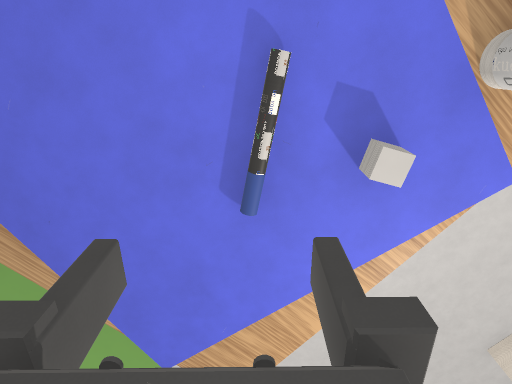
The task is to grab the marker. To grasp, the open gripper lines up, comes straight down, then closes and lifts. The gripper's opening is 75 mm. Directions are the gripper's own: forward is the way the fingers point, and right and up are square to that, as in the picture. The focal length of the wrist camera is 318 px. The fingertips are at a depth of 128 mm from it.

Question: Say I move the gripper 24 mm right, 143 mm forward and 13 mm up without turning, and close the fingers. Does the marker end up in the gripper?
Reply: No.

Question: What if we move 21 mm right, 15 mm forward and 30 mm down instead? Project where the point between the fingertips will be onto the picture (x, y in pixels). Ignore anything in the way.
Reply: (268, 293)

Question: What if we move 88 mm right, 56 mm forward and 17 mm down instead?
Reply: (379, 228)

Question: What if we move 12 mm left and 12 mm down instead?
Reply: (189, 283)

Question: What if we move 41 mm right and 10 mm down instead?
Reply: (316, 279)

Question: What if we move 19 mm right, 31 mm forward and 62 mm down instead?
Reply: (262, 320)

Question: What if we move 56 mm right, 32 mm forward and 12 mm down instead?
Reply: (335, 242)

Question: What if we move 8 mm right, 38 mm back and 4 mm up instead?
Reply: (231, 325)
